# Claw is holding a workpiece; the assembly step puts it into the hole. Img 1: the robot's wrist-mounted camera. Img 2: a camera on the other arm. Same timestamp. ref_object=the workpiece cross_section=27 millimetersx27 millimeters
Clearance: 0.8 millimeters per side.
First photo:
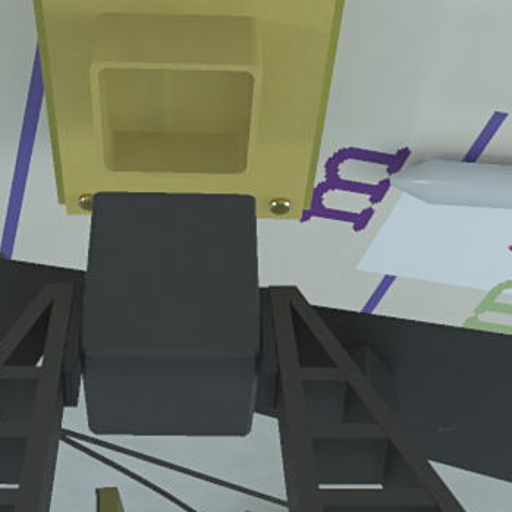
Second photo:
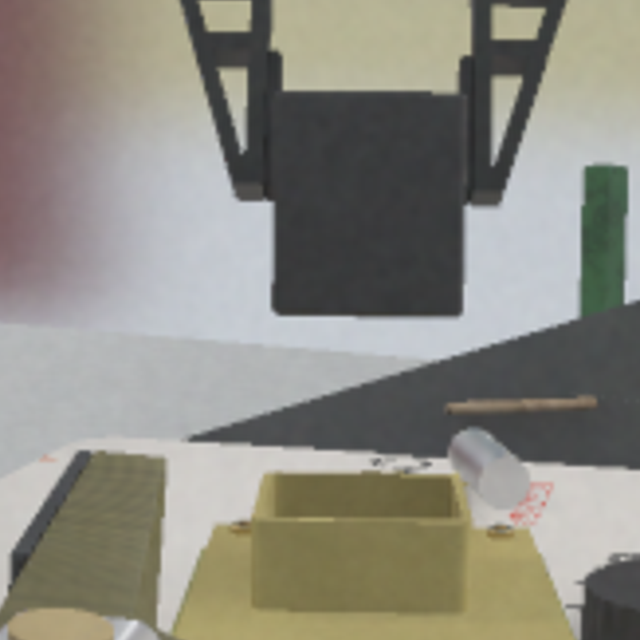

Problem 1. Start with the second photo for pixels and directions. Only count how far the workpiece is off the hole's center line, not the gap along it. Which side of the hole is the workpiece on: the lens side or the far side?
the far side
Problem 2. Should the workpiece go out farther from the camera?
No
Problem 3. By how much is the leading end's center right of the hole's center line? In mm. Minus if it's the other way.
0
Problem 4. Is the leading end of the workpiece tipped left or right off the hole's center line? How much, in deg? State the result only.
0°
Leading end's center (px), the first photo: (174, 238)
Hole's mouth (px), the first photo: (175, 123)
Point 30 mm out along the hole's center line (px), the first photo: (172, 248)
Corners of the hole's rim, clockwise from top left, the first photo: (97, 67), (255, 71), (245, 174), (104, 171)
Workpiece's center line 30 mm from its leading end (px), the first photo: (170, 390)
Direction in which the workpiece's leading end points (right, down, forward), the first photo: [0.00, -0.78, 0.63]
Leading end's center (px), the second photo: (367, 306)
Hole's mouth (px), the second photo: (362, 495)
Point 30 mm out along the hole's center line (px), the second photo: (365, 295)
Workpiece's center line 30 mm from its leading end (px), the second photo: (369, 102)
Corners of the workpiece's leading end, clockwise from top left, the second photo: (286, 296), (447, 298), (457, 318), (277, 315)
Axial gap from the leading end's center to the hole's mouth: 28 mm
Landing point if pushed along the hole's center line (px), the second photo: (364, 494)
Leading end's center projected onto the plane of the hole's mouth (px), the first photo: (177, 121)
